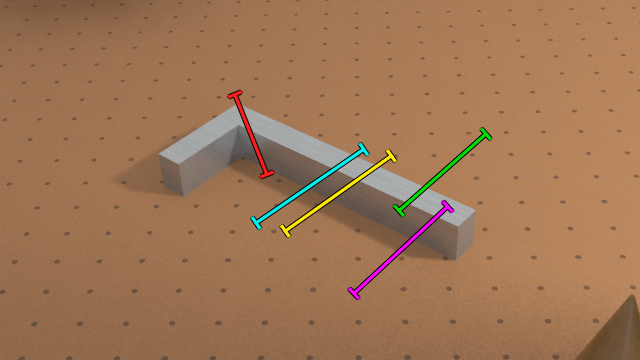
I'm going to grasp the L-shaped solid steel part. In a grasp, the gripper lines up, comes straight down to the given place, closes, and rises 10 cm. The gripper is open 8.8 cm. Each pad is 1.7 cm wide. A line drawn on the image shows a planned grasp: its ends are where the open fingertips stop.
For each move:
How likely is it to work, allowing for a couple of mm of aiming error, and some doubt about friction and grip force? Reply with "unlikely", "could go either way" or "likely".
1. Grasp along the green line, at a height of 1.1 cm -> unlikely
